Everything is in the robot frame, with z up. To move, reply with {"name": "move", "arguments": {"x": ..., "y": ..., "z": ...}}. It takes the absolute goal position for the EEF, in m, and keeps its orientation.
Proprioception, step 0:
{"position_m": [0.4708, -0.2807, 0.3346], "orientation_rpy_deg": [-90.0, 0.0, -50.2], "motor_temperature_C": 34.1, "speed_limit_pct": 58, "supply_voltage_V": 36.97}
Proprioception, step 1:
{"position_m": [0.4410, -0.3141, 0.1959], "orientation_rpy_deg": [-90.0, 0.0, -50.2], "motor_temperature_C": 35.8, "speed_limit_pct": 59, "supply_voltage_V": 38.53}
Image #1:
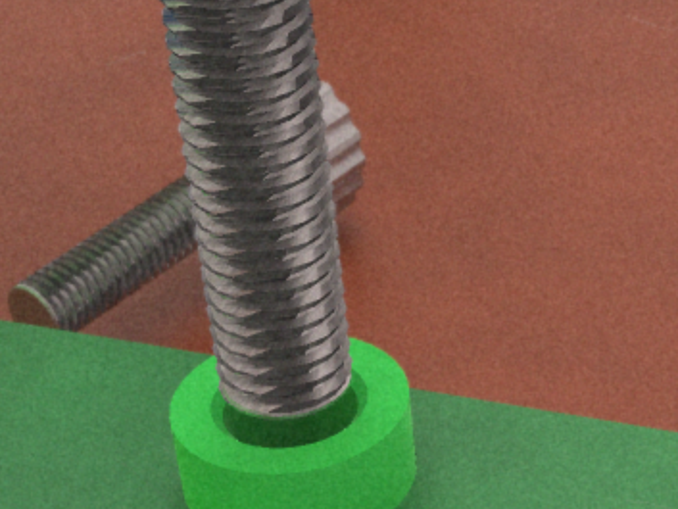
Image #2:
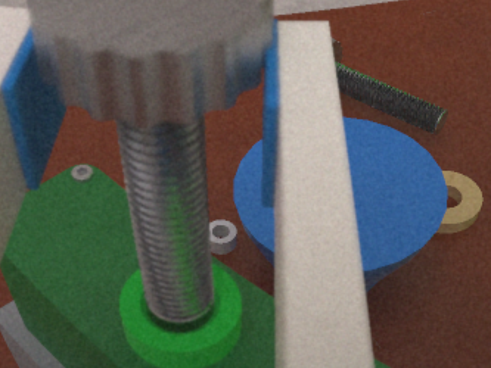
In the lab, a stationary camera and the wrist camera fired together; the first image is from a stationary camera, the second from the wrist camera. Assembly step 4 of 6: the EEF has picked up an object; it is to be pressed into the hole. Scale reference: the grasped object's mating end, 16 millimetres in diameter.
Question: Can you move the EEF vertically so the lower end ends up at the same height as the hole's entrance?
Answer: {"name": "move", "arguments": {"x": 0.4410, "y": -0.3141, "z": 0.1935}}

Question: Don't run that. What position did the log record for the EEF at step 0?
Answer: [0.4708, -0.2807, 0.3346]
